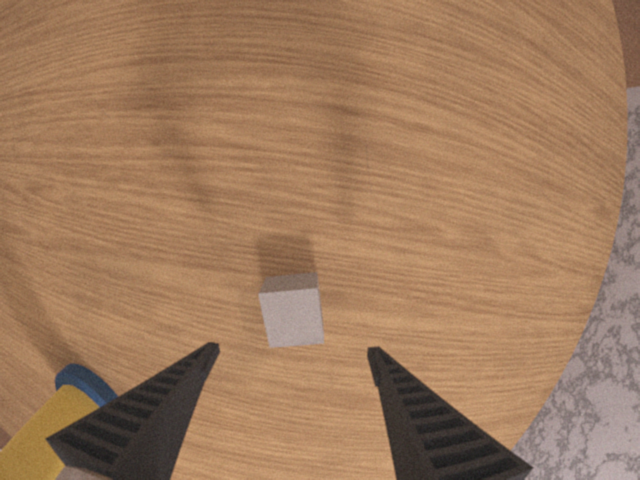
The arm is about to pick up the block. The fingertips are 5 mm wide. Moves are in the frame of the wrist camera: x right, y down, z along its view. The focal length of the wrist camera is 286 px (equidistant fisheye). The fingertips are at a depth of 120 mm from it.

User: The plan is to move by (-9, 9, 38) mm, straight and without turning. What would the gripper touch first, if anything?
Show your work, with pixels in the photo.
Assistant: Path of the gripper's tip: (292, 351) to (283, 340)
Height above the table: 53 mm to 18 mm
Nothing is in the way.
Answer: Nothing
